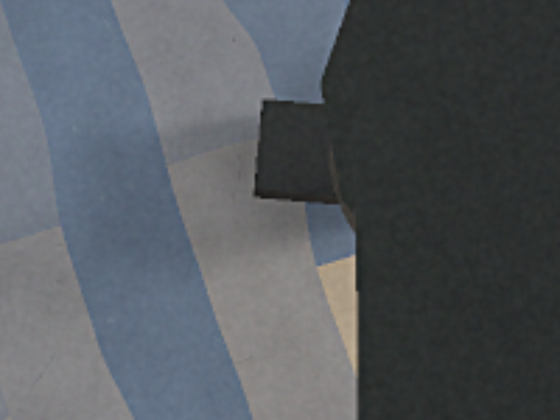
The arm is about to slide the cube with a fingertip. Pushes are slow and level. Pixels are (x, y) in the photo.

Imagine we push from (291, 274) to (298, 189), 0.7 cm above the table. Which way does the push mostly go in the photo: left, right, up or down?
up

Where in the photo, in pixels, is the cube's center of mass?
(301, 153)

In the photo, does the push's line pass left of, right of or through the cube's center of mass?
Through it

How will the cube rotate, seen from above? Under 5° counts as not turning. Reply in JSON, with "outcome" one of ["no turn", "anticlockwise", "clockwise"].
{"outcome": "no turn"}
